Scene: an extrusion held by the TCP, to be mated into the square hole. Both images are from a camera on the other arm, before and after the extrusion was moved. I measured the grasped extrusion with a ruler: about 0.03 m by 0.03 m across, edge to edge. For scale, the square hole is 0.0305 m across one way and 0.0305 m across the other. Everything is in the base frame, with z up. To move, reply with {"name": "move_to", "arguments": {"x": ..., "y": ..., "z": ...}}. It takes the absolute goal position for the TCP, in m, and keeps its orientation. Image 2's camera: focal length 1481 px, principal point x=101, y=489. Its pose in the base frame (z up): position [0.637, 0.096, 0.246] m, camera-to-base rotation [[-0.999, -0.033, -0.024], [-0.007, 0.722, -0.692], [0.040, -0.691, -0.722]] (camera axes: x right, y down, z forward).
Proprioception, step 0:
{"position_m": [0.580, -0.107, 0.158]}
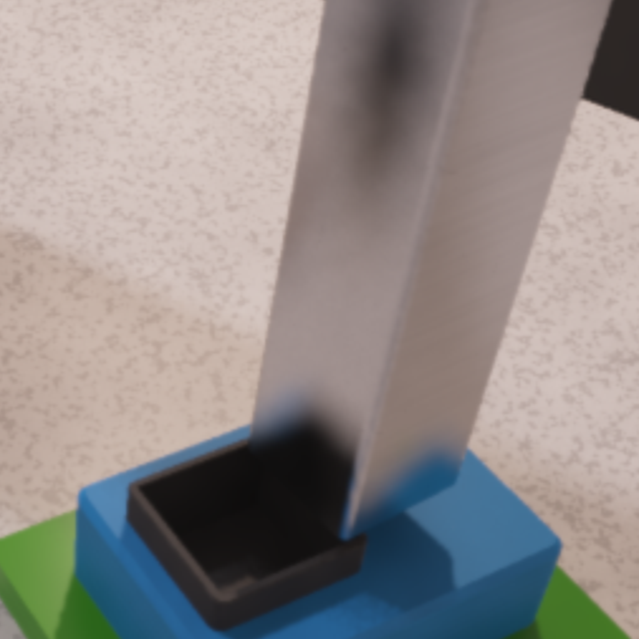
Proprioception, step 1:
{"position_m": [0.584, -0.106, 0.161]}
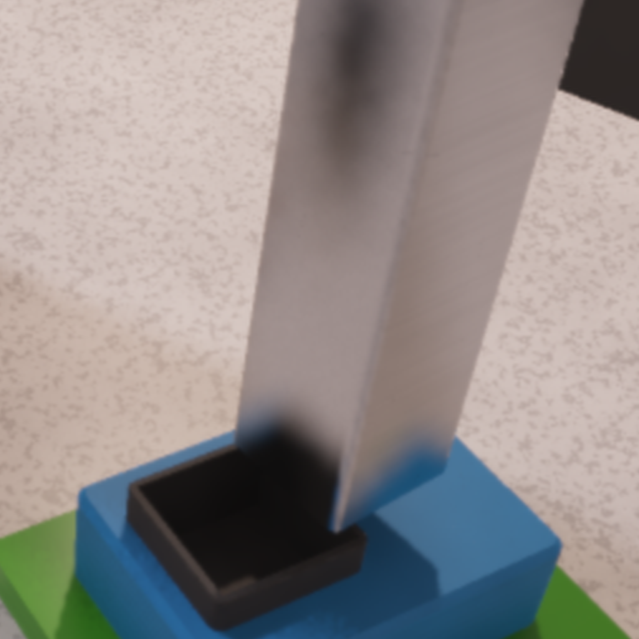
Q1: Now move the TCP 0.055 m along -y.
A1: {"name": "move_to", "arguments": {"x": 0.584, "y": -0.161, "z": 0.161}}
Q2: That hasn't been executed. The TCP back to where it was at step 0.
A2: {"name": "move_to", "arguments": {"x": 0.580, "y": -0.107, "z": 0.158}}
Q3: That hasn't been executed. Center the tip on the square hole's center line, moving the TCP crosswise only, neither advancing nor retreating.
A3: {"name": "move_to", "arguments": {"x": 0.602, "y": -0.095, "z": 0.161}}
